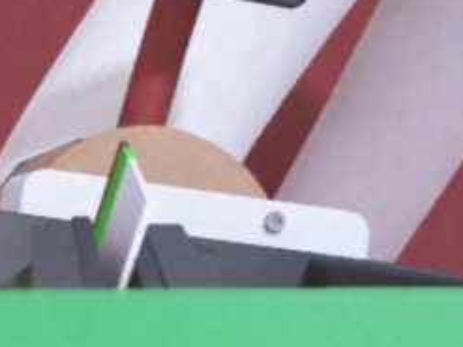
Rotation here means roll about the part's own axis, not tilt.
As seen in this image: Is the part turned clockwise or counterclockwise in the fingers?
Clockwise

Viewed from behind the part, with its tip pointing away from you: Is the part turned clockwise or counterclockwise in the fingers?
Clockwise
